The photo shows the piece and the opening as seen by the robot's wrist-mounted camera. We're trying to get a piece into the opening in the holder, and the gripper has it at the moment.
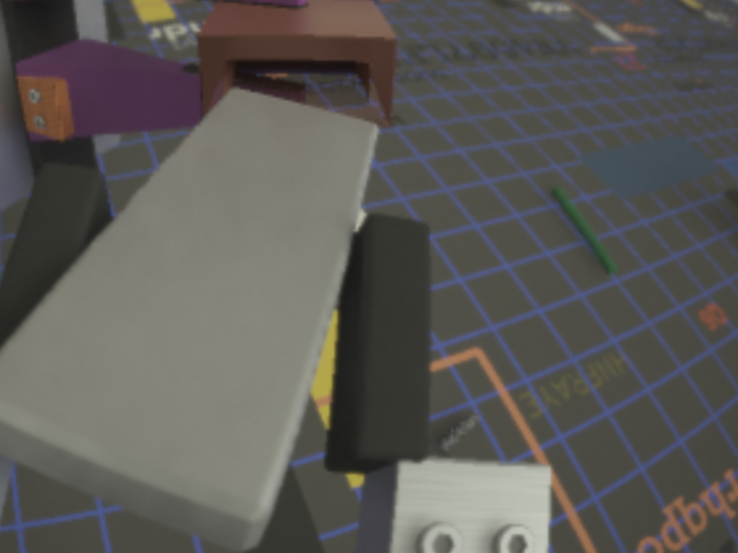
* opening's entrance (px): (297, 83)
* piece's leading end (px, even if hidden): (300, 123)
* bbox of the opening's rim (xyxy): [223, 58, 370, 107]
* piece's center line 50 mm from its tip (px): (186, 333)
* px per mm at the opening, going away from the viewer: 5.4
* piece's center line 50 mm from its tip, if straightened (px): (299, 346)
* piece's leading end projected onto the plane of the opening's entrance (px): (299, 99)
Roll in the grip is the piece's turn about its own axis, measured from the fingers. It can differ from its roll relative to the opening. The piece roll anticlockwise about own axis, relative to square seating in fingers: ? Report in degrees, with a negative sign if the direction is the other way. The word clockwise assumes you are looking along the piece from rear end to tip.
0
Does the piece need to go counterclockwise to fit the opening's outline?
Yes
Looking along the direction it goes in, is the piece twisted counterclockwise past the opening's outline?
No.
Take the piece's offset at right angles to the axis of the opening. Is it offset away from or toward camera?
Away
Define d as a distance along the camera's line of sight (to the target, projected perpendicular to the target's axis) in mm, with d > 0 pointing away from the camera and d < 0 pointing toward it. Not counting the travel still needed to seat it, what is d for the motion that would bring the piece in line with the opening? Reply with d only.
-3
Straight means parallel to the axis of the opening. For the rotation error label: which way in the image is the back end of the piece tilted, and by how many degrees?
Left, 12°
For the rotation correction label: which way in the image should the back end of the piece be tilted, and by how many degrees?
Right, 12°
